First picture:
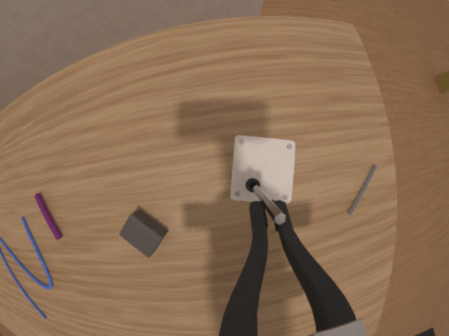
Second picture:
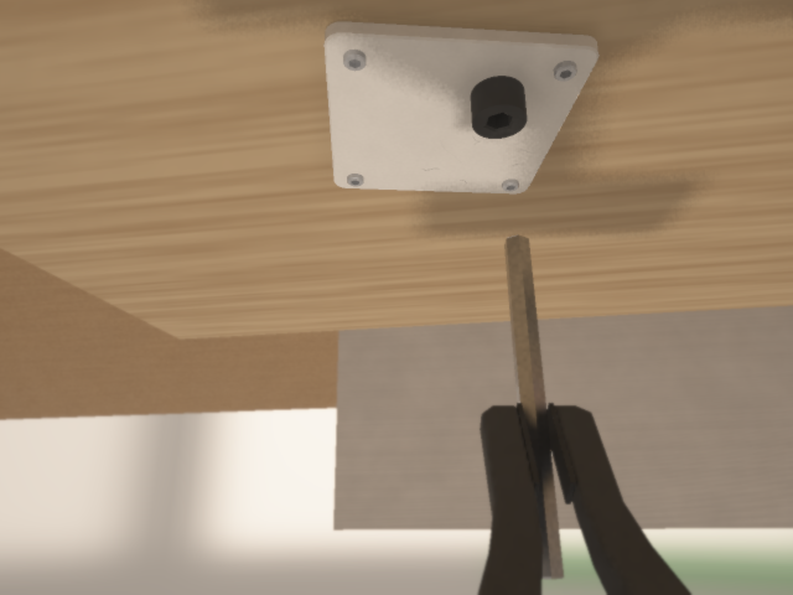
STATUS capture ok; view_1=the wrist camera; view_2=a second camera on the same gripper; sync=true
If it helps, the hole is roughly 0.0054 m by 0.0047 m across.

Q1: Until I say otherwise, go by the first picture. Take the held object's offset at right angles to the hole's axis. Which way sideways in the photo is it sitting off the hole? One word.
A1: left
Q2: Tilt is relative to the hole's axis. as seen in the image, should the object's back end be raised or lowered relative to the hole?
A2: it should be raised.
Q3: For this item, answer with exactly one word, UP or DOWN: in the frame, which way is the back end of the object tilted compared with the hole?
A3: DOWN
